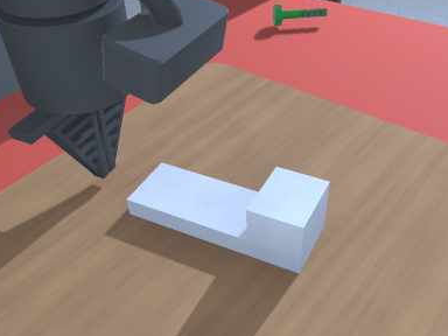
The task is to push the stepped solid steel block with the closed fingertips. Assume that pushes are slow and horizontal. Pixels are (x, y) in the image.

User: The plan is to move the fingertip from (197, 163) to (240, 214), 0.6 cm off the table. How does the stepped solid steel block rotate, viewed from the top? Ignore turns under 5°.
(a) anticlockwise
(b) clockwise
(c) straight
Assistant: a
